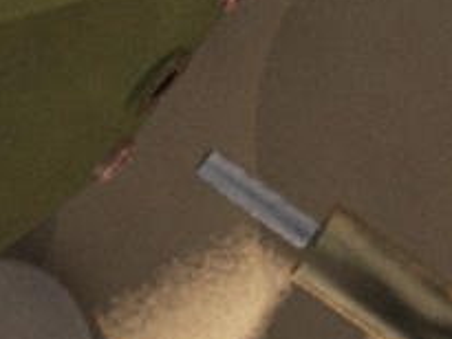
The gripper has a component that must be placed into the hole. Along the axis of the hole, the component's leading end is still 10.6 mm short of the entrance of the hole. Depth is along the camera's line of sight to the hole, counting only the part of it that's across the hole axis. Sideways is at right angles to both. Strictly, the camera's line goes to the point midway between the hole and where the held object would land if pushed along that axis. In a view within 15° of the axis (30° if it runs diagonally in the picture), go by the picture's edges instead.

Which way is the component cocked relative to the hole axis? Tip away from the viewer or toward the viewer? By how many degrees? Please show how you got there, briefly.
If it were straight, the component would be seen about 85° from end-on
It's seen about 85° from end-on
Its rear end leans 85 - 85 = 0°
=> 0°
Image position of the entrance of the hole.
(164, 84)
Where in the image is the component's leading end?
(203, 158)
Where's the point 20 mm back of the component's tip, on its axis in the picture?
(327, 245)
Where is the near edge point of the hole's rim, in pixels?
(161, 81)
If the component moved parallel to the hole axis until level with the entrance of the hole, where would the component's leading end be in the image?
(137, 111)
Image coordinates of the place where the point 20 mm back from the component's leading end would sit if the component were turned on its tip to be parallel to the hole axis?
(327, 245)
